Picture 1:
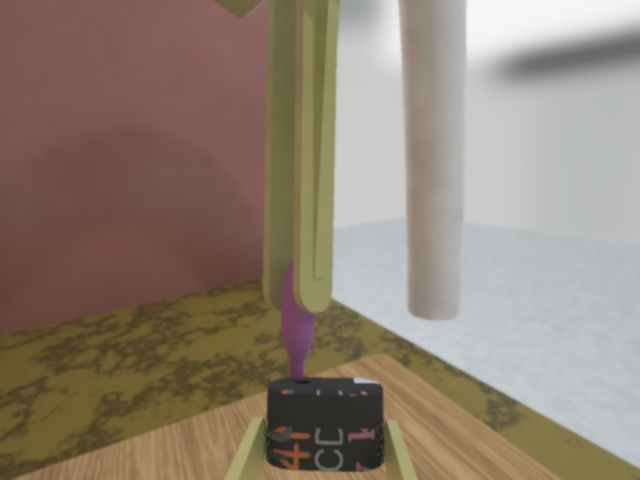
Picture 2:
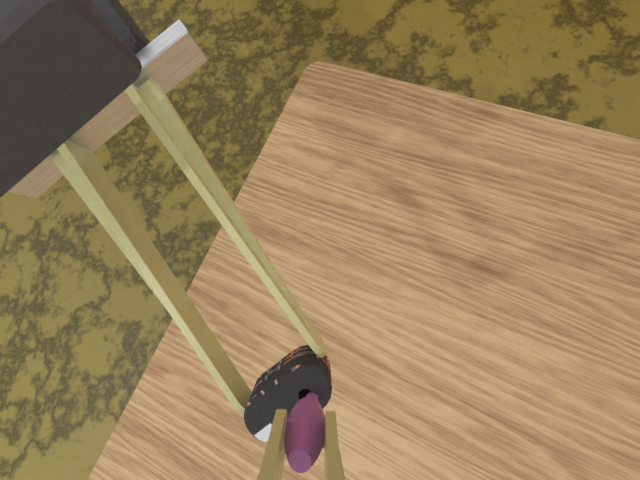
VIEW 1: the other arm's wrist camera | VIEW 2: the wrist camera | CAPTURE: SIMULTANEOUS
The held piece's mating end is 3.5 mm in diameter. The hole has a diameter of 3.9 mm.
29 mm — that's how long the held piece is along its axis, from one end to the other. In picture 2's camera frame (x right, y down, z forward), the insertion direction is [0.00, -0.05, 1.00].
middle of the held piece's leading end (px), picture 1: (296, 377)
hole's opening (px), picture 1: (302, 382)
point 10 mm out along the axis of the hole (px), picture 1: (303, 339)
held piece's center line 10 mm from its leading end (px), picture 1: (297, 336)
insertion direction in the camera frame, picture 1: [-0.01, 0.99, -0.16]
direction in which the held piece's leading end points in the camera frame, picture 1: [-0.02, 1.00, -0.08]
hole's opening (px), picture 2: (305, 395)
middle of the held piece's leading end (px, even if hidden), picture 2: (312, 397)
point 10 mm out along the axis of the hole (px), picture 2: (303, 414)
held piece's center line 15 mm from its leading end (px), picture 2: (306, 424)
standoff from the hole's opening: 0.8 mm
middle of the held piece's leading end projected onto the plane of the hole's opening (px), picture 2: (312, 395)
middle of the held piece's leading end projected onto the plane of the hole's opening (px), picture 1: (296, 380)

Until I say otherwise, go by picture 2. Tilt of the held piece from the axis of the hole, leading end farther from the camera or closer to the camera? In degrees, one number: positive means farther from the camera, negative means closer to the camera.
3

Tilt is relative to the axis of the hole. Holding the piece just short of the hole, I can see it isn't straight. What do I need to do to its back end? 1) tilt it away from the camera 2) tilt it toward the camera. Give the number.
1

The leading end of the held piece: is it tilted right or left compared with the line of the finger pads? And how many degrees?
4° right

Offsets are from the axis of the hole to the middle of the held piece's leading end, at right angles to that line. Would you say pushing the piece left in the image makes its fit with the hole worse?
No

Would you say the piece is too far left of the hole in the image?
No
